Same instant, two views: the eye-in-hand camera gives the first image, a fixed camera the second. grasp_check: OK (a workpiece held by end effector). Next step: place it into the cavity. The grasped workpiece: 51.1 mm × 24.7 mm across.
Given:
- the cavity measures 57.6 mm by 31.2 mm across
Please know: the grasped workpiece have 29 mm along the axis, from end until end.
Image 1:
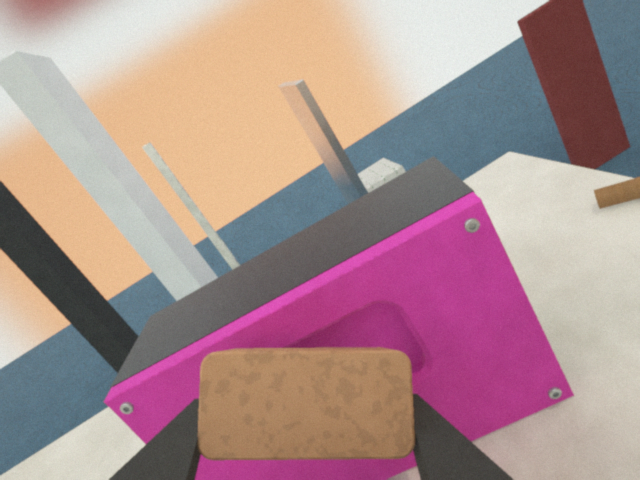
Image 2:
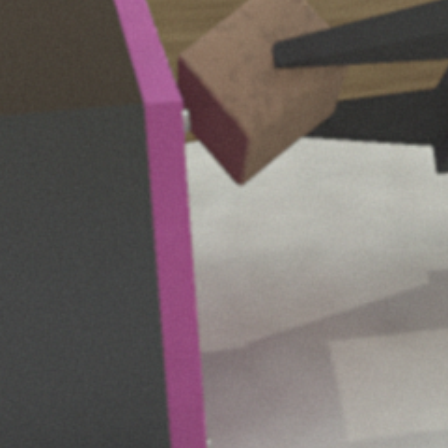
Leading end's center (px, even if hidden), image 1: (308, 390)
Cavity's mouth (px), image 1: (332, 375)
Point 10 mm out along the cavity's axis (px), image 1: (334, 397)
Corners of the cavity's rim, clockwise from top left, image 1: (230, 380), (390, 298), (434, 370), (282, 443)
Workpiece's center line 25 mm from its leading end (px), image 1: (306, 401)
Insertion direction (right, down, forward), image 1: [-0.03, -0.38, 0.92]
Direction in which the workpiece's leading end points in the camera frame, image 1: [0.00, 0.20, 0.98]
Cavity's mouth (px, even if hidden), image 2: (163, 152)
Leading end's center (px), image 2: (210, 125)
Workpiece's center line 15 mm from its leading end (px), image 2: (260, 84)
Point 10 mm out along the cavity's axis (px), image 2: (207, 148)
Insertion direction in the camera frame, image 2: [-0.98, 0.09, -0.17]
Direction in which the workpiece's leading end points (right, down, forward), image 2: [-0.75, 0.62, -0.25]
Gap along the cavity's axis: 10.5 mm
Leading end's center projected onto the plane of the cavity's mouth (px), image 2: (163, 129)
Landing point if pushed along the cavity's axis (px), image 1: (308, 368)
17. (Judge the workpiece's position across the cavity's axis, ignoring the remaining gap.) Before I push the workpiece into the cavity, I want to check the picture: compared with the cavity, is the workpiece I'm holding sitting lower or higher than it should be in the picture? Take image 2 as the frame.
higher
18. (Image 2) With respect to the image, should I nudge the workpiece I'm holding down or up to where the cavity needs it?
down
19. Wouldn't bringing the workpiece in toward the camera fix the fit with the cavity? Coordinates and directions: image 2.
No
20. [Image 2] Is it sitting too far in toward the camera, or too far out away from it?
Too far in toward the camera
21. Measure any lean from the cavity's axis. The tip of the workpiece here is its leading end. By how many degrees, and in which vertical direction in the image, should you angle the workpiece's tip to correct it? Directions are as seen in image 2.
33° up
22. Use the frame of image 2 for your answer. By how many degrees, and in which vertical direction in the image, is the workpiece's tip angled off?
33° down
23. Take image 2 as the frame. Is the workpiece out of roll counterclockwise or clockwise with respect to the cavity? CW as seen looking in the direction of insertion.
Clockwise
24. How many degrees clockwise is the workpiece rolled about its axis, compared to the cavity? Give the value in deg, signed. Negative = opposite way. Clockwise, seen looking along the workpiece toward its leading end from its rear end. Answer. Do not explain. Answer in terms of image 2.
31
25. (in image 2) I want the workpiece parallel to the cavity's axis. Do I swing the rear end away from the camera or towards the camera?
Towards
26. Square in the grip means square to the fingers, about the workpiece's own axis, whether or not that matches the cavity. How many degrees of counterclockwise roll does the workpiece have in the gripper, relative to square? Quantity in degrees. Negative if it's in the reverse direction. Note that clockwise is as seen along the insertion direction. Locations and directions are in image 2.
-1
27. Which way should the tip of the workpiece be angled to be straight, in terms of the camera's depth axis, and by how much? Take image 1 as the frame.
Toward the camera, 34°
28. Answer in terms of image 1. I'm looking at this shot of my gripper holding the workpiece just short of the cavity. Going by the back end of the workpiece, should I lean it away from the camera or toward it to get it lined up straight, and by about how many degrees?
Away from the camera, 34°
